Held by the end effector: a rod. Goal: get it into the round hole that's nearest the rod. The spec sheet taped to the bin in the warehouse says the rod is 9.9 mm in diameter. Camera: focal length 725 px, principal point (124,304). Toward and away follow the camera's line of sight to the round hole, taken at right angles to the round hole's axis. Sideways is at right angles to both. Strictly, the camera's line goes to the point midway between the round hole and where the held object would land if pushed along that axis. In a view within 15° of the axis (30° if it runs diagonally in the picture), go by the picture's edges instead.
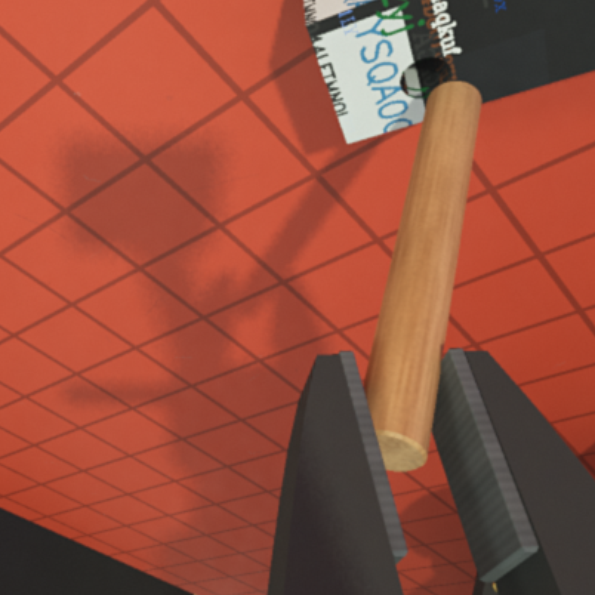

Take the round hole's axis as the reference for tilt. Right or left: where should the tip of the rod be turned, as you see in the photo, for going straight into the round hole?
left
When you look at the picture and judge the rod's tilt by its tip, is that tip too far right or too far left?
The tip is too far right.
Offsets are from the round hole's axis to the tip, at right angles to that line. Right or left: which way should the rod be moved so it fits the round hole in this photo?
left
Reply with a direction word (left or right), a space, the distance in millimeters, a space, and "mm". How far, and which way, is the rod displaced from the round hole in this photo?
right 4.0 mm
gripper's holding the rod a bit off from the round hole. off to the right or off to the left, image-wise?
to the right
